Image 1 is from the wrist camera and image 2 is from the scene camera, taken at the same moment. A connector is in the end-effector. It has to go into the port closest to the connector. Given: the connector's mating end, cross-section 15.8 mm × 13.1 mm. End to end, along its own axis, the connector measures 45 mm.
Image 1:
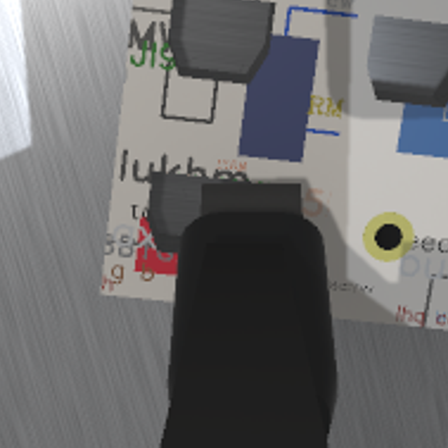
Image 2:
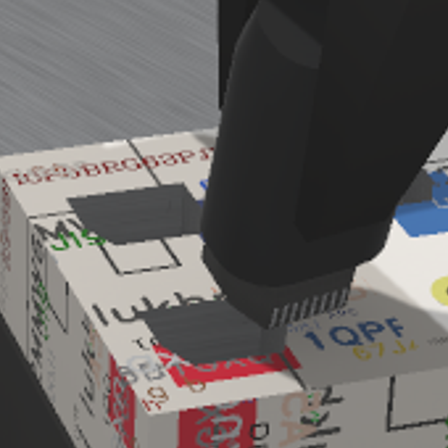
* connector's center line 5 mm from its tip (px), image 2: (287, 254)

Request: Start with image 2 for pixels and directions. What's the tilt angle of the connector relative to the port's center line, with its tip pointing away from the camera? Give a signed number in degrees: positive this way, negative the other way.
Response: 18

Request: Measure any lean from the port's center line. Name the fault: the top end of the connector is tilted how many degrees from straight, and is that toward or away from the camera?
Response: 18 degrees toward the camera
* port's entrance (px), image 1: (196, 216)
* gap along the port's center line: 4.2 mm
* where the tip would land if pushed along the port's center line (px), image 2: (278, 310)
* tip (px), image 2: (280, 281)
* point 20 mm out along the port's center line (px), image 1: (198, 257)
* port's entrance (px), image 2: (220, 329)

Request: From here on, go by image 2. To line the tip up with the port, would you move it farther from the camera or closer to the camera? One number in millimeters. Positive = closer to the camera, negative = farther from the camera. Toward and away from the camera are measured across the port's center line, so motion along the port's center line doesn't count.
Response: 5.5

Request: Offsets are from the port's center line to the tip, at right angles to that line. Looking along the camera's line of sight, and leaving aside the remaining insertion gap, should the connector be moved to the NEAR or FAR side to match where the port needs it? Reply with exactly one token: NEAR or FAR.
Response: NEAR
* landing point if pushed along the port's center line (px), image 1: (249, 208)
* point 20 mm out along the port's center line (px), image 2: (228, 186)
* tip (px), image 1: (251, 215)
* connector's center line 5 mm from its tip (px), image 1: (251, 234)

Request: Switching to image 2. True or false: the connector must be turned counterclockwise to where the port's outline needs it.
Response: False

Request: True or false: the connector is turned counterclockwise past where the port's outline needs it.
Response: True

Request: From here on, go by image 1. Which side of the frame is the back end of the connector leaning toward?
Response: Left
